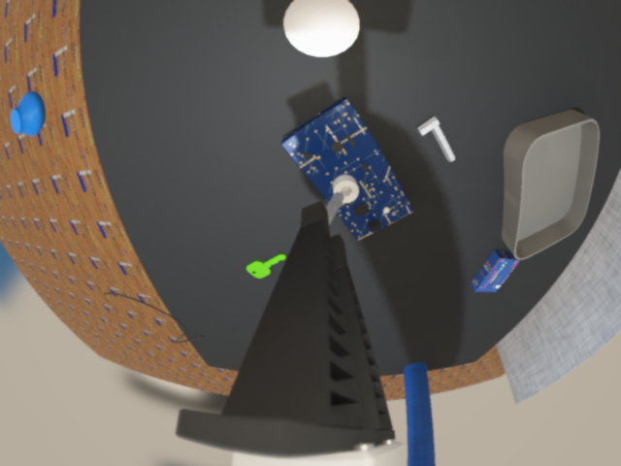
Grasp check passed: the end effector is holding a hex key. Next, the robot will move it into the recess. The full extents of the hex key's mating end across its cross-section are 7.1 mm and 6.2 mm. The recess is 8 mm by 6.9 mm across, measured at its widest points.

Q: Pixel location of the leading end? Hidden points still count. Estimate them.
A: (339, 196)
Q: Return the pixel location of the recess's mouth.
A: (346, 192)
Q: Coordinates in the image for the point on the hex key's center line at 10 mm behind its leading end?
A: (333, 205)
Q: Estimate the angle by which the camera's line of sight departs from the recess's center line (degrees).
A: 30
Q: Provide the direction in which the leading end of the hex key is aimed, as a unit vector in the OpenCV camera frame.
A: [0.41, -0.67, 0.62]
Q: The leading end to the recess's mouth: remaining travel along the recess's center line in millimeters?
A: 8.5 mm
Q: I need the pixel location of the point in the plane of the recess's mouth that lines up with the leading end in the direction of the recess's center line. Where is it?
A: (338, 189)
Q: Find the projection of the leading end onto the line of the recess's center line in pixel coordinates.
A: (347, 199)
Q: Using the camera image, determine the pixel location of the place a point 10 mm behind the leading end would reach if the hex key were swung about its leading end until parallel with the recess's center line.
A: (340, 204)
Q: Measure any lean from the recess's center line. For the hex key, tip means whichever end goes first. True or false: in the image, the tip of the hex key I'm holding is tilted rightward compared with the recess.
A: True
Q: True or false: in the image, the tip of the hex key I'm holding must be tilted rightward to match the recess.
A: False
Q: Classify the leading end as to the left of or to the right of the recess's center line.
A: Left
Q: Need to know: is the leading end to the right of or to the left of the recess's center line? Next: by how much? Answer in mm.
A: 4.8 mm left
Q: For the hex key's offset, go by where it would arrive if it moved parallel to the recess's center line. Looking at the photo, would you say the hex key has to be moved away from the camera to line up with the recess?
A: Yes
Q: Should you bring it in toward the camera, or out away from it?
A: Out away from it
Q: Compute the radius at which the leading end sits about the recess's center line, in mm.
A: 5.8
